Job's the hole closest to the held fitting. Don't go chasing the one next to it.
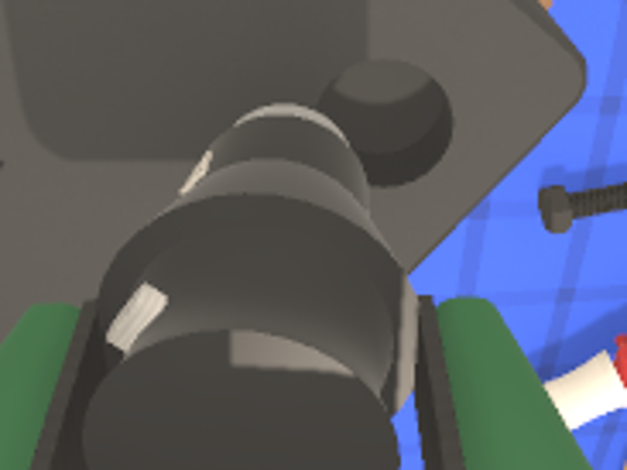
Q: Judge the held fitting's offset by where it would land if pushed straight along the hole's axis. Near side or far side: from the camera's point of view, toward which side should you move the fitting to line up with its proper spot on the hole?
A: Near side
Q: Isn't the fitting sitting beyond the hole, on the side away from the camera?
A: Yes
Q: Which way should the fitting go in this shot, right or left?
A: It should go right.
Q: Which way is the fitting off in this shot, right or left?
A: It's off to the left.
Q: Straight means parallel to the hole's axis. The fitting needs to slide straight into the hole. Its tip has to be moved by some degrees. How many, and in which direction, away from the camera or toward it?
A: 2 degrees, toward the camera.
